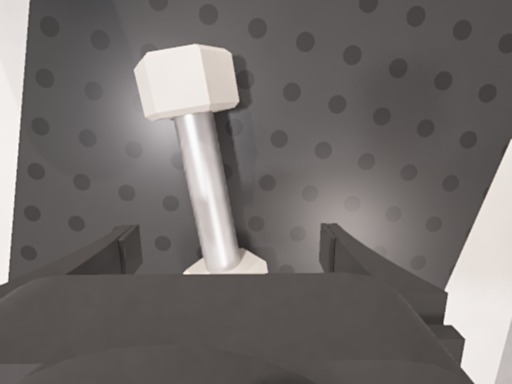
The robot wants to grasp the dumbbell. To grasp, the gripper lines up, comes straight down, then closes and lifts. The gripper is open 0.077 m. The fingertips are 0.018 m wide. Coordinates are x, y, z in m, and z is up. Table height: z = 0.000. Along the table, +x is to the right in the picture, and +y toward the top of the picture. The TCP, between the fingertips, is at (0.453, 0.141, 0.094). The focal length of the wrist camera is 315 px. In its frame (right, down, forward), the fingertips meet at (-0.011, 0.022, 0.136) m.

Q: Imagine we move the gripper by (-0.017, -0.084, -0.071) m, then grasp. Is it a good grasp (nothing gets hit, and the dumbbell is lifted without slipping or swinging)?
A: No.

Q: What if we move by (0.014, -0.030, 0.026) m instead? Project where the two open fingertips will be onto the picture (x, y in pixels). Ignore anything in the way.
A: (163, 344) and (368, 342)

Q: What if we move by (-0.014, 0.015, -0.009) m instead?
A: (113, 205) and (285, 204)
